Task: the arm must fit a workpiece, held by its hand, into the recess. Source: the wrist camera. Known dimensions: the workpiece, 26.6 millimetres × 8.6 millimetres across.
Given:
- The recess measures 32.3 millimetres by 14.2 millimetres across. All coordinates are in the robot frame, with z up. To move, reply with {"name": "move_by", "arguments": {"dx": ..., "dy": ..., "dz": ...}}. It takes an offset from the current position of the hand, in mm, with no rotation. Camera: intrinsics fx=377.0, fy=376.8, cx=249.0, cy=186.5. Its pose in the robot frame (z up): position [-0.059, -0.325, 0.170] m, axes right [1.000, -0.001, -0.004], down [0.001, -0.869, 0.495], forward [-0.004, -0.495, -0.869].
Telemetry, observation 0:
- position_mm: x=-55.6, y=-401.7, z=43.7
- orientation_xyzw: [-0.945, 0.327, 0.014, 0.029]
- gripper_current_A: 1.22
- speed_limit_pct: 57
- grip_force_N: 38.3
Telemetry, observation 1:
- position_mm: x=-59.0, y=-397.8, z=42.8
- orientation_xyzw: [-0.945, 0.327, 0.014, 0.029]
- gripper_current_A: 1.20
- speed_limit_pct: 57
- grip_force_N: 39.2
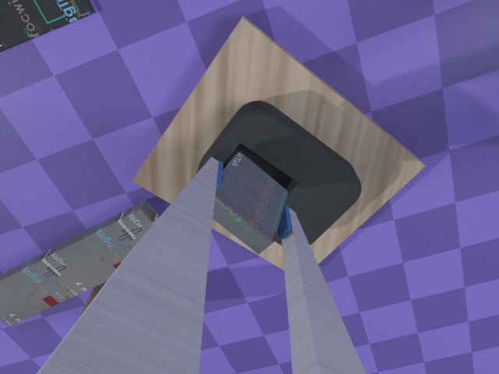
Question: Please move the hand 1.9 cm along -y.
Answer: {"name": "move_by", "arguments": {"dx": 0.0, "dy": -19.0, "dz": 0.0}}
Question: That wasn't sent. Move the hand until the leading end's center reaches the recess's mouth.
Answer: {"name": "move_by", "arguments": {"dx": 1.1, "dy": -2.4, "dz": -6.4}}
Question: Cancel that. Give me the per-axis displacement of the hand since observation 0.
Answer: x=-3.4, y=3.9, z=-0.9
